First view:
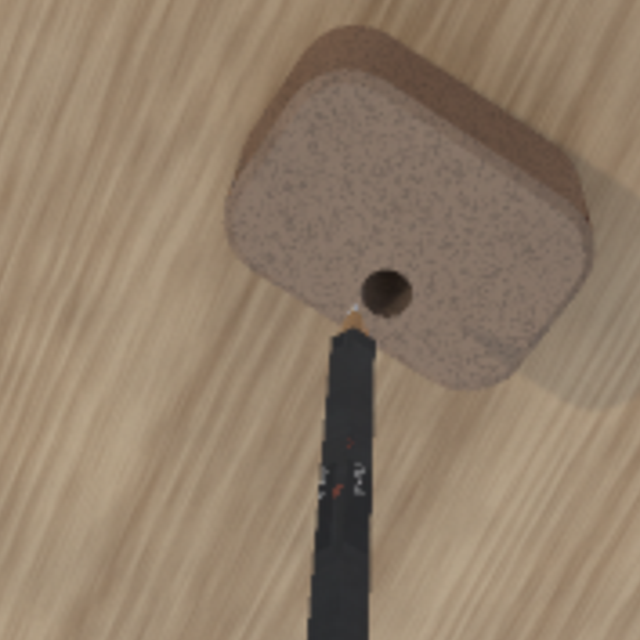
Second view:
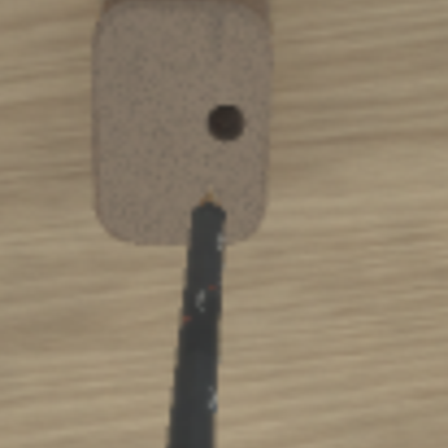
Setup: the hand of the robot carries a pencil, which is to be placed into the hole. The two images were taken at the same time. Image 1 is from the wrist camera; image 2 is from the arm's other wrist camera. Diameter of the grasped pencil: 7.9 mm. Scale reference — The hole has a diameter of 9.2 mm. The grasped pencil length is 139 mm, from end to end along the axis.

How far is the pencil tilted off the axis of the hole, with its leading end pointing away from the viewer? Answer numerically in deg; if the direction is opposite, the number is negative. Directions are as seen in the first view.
0
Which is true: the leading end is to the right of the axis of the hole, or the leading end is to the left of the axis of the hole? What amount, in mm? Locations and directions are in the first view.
Left, 5 mm
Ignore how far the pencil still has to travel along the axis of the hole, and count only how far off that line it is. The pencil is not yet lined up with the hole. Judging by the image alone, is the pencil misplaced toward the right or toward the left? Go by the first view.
Toward the left
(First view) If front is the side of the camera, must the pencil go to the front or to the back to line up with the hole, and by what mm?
To the back, 6 mm.
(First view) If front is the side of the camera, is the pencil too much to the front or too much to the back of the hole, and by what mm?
Too much to the front, 6 mm.
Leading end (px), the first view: (354,307)
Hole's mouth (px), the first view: (386,293)
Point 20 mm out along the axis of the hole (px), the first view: (383,340)
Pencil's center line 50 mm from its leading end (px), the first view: (347,451)
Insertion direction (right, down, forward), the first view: [0.03, -0.41, 0.91]
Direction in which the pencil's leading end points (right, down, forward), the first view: [0.00, -0.41, 0.91]
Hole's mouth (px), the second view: (225,123)
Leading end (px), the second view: (210,188)
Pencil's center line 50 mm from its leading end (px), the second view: (203,288)
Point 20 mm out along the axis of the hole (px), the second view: (225,154)
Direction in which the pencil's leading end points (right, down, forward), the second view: [0.02, -0.37, 0.93]
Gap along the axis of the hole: 22 mm
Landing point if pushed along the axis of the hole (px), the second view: (212,153)
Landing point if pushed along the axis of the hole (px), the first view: (360,258)
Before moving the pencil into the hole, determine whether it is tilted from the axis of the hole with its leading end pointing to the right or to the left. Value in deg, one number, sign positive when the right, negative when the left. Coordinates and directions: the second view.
1
